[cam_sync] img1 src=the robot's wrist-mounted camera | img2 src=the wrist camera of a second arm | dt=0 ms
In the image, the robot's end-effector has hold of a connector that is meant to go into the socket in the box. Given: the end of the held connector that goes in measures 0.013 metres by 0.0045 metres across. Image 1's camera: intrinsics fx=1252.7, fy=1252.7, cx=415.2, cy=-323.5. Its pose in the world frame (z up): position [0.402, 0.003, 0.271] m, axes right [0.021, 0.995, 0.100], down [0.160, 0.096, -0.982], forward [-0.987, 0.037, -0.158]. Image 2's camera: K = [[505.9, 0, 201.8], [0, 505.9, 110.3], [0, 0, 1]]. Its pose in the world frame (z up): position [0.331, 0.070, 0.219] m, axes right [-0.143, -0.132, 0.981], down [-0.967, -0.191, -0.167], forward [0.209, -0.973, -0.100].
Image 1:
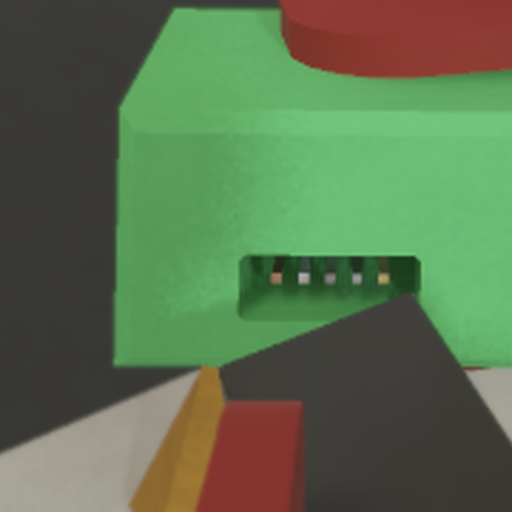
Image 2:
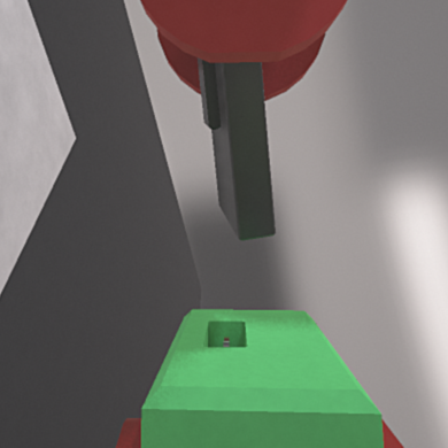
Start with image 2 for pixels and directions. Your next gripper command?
Swing the connector's tail end 4.5° to the right and 20.0° away from the viewer, pivoting on its tip. Twist it 11.1° clockwise, as seen from its tail end. Shift the connector 2.6 mm to the left. Then guide it straight in.

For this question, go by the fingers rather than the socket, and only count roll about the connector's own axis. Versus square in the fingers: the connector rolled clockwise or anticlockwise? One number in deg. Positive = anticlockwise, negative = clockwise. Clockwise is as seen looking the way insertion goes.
10.2

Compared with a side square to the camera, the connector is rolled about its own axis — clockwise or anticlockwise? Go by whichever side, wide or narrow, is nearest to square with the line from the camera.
Anticlockwise
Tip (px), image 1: [322, 356]
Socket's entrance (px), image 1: [329, 288]
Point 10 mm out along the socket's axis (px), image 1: [324, 365]
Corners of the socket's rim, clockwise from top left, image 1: [239, 254], [421, 256], [419, 322], [237, 320]
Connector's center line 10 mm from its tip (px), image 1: [376, 464]
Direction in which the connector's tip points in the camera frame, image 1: [-0.37, -0.11, 0.92]
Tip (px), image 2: [245, 219]
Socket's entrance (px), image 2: [225, 332]
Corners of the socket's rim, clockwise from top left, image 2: [208, 320], [244, 321], [247, 347], [202, 347]
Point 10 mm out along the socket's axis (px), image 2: [225, 248]
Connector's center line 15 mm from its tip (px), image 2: [234, 103]
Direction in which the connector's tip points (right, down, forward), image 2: [0.10, 0.98, 0.15]
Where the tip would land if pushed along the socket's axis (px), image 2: [247, 332]
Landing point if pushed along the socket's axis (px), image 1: [329, 253]

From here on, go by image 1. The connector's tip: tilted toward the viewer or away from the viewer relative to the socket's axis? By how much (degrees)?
Toward, 3.9°

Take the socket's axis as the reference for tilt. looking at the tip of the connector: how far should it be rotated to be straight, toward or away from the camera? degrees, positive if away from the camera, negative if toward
+3.9°
